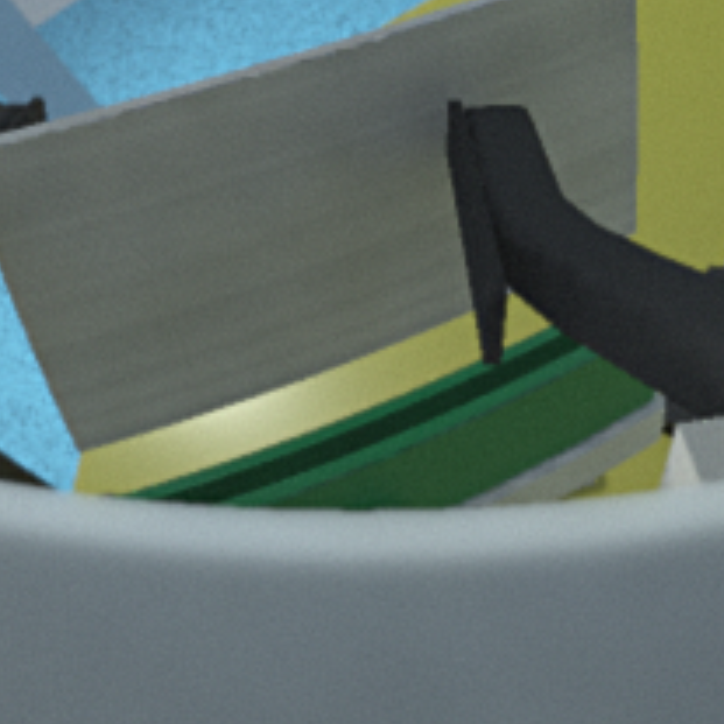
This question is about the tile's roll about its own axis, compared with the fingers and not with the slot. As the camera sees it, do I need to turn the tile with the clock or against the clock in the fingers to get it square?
with
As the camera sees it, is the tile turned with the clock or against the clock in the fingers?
against
